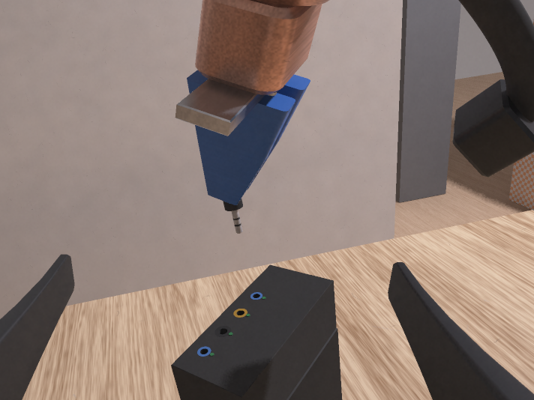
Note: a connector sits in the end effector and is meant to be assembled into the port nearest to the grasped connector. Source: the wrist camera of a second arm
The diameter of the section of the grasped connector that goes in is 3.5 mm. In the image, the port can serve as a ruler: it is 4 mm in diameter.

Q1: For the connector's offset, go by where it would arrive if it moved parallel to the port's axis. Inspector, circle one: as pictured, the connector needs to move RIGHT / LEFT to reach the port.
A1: Right
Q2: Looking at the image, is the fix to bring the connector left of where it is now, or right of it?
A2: The fix is to bring it right.
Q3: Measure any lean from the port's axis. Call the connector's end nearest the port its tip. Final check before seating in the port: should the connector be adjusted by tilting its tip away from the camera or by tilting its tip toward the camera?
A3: It should be adjusted by tilting its tip 7° away from the camera.
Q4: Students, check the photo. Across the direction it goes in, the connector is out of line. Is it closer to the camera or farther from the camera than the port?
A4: Farther
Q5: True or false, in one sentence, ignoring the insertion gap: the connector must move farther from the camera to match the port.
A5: False, it must not move farther from the camera.
